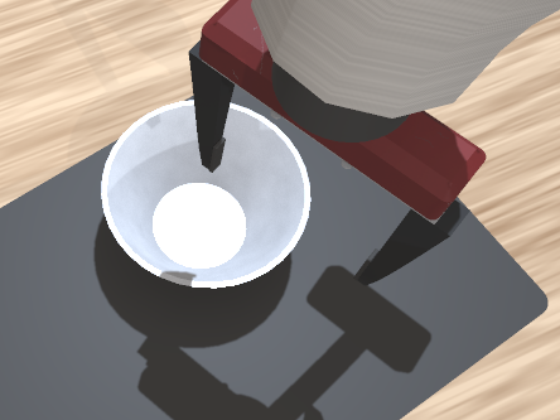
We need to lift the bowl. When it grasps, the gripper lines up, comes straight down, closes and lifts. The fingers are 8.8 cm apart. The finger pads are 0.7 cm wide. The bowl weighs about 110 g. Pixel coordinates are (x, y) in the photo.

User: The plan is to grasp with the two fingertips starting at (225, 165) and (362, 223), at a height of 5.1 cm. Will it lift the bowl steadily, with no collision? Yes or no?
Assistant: No
